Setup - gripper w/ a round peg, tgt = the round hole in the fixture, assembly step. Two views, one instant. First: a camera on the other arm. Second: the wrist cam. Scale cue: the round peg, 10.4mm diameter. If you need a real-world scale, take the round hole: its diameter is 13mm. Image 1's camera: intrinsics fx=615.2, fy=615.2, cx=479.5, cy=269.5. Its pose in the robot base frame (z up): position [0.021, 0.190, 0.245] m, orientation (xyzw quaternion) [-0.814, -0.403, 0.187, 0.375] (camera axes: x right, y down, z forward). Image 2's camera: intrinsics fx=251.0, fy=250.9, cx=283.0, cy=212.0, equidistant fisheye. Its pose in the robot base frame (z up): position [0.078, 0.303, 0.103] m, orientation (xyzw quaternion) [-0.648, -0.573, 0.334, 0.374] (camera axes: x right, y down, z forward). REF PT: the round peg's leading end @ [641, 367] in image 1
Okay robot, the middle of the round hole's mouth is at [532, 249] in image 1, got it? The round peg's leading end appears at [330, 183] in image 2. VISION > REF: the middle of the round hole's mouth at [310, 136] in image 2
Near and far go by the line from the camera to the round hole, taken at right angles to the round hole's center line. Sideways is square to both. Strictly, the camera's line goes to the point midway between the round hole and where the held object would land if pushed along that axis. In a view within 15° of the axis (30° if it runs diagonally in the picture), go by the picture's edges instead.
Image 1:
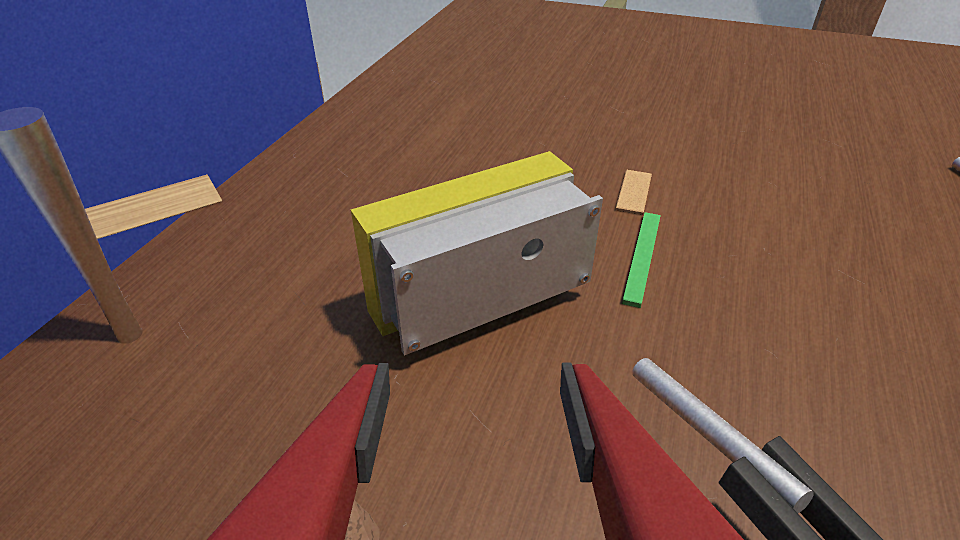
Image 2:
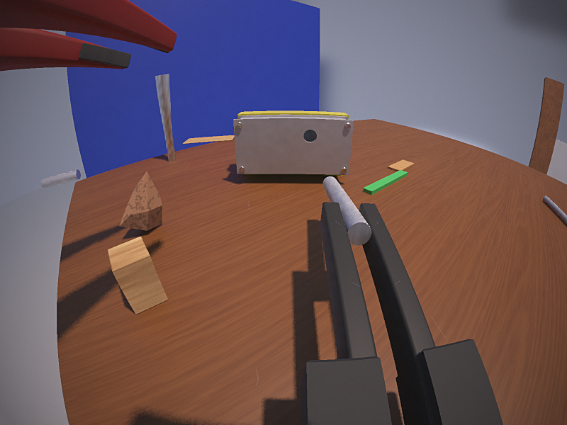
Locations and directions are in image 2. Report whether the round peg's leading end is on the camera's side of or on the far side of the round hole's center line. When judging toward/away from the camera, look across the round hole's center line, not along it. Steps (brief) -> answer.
Image 2: tip at [330, 183], round hole at [310, 136]
Image 1: tip at [641, 367], round hole at [532, 249]
Let g be the gap along the axis, d the offset away from image 2's camera, and s the offset to the right in image 2
s ≈ 2.2 mm
In image 2 it looks 36.0 mm out along the axis: 0.23 g + 0.97 d - 0.02 s = 36.0
In image 1 it looks 71.4 mm out along the axis: 0.77 g + 0.62 d + 0.16 s = 71.4
Solving: g = 77.1 mm, d = 18.9 mm
Final answer: far side

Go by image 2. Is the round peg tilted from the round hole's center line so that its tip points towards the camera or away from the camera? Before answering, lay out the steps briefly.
If it were straight, the round peg would be seen about 25° from end-on
It's seen about 17° from end-on
Its tail end leans 25 - 17 = 8° towards the camera, so its tip points away from the camera
Final answer: away

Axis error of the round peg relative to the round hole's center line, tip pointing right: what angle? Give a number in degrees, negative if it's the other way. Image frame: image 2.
-3
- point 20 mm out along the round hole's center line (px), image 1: [554, 272]
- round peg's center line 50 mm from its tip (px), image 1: [729, 441]
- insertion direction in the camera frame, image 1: [-0.48, -0.57, 0.67]
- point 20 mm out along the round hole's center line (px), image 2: [311, 140]
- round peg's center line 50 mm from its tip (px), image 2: [344, 207]
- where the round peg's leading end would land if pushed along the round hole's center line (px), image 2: [318, 153]
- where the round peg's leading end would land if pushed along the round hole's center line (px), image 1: [545, 269]
